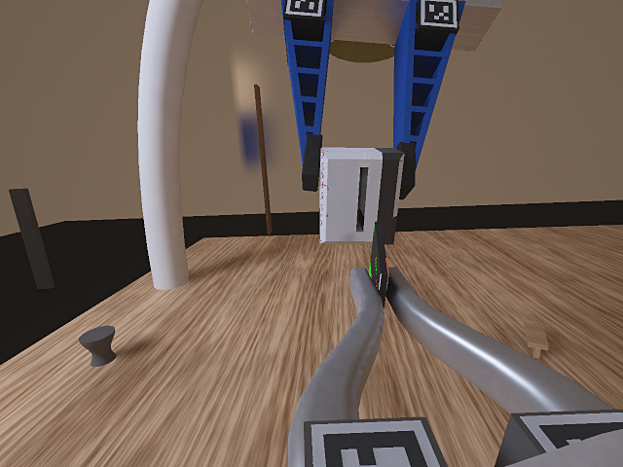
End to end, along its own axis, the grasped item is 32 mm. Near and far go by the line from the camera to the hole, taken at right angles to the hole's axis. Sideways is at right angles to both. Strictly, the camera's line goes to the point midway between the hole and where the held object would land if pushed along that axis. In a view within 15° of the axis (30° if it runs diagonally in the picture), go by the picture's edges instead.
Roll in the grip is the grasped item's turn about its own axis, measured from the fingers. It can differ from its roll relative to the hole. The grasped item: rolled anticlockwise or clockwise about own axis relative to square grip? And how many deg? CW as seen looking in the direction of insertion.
Anticlockwise, 1°
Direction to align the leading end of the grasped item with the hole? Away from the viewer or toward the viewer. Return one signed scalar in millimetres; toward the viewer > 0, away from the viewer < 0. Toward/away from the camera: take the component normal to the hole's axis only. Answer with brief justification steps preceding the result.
Leading end at (374, 251), hole at (361, 201)
Gap along the axis ≈ 9.3 mm
Pushed straight in, it lands at (369, 241)
Its miss has a component of 39.8 px away from the viewer
Scale that way ≈ 2.44 px/mm
Offset = 39.8 / 2.44 = 16.3 mm
Final answer: 16.3
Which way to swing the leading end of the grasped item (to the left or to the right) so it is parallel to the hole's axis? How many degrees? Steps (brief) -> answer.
Leading end at (374, 251)
20 mm back along its center line: (377, 284)
If it were straight, that would be at (386, 279)
The difference has a component of 10.6 px to the left
At about 3.33 px/mm, that's 10.6 / 3.33 = 3.2 mm
Its rear end leans asin(3.2 / 20) = 9° that way, so its leading end points to the right
Final answer: Left, 9°
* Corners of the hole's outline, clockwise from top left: (360, 167), (368, 167), (363, 232), (355, 232)
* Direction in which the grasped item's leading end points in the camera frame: [0.14, -0.45, 0.88]
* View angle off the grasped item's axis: 30°
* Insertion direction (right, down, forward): [0.00, -0.37, 0.93]
